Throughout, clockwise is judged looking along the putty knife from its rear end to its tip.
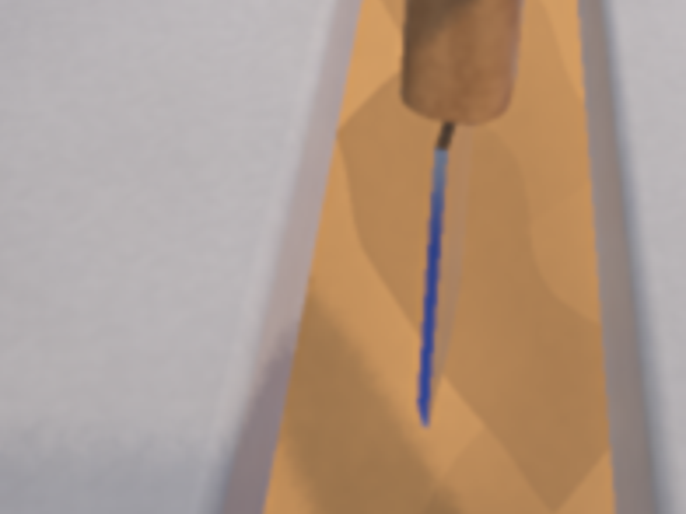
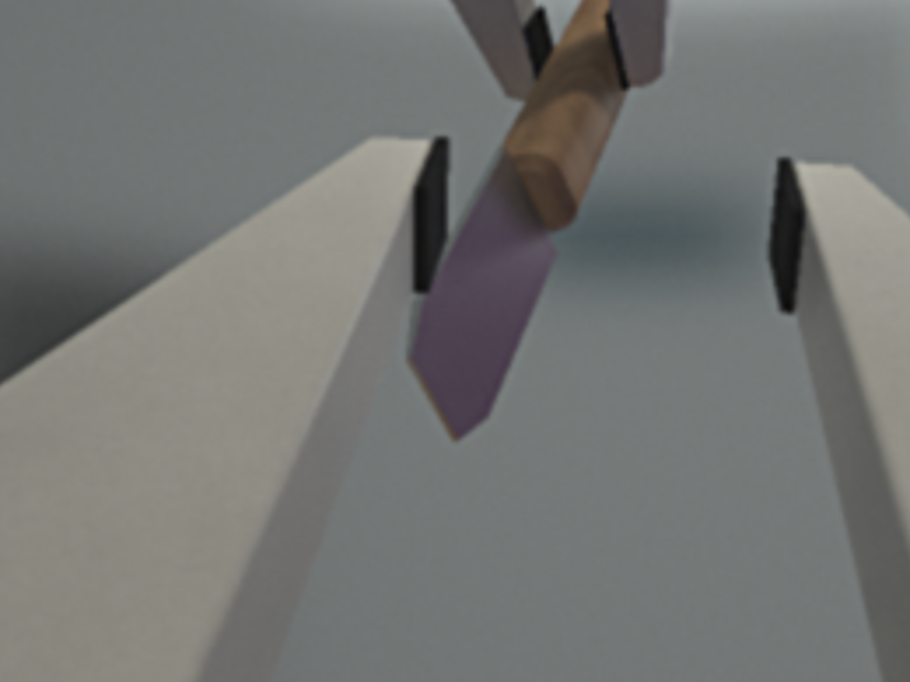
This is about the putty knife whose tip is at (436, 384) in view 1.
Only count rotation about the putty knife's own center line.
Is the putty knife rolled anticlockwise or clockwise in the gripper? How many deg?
9.1° clockwise
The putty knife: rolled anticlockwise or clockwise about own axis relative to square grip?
Clockwise
